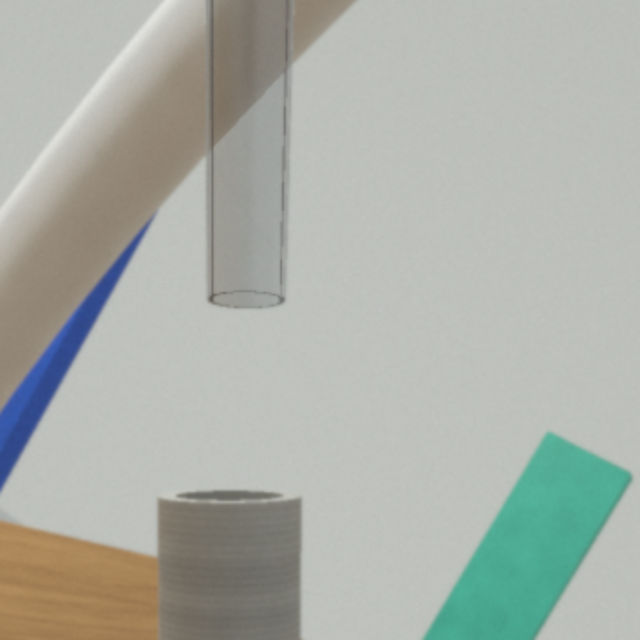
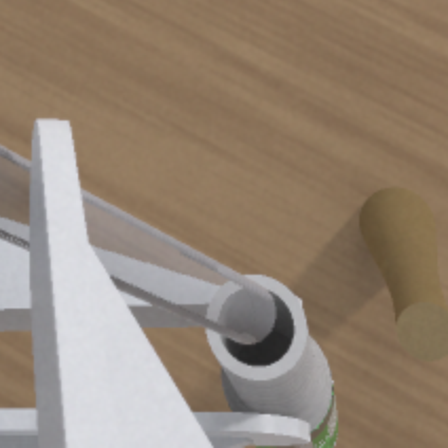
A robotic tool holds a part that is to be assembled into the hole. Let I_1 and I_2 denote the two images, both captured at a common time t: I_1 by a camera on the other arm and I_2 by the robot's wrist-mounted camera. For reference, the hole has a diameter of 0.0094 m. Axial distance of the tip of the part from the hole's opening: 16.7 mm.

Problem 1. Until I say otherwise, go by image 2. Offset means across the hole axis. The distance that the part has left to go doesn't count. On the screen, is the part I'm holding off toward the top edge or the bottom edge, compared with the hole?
bottom
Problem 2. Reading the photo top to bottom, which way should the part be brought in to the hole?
Toward the top
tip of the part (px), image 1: (246,299)
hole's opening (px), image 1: (229,495)
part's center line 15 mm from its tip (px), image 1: (248,111)
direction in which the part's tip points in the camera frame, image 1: [-0.01, 0.92, 0.39]
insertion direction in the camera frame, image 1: [0.00, 1.00, 0.10]
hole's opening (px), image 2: (255,326)
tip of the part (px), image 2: (247,312)
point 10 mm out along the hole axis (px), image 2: (249,310)
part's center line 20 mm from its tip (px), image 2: (172,276)
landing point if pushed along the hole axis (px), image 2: (257,338)
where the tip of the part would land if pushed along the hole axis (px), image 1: (246,495)
